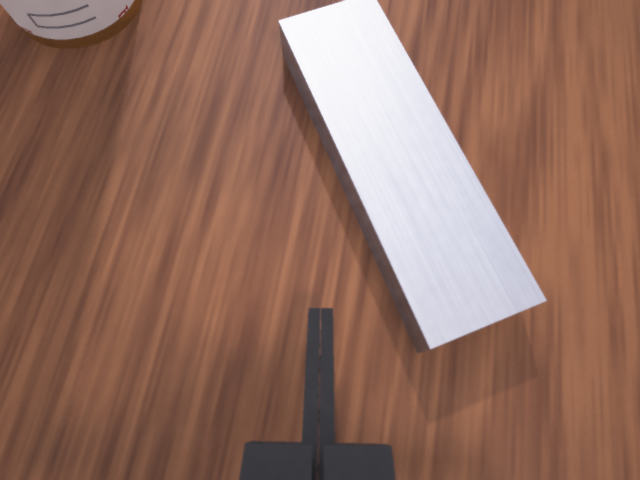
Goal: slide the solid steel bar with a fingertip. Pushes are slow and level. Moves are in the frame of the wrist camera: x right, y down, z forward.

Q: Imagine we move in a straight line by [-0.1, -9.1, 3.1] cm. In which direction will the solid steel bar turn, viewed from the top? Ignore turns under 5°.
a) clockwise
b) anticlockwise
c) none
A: a

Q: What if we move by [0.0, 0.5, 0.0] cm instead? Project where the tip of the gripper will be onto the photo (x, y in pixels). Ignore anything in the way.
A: [320, 343]

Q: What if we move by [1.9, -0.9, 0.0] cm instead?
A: [383, 295]
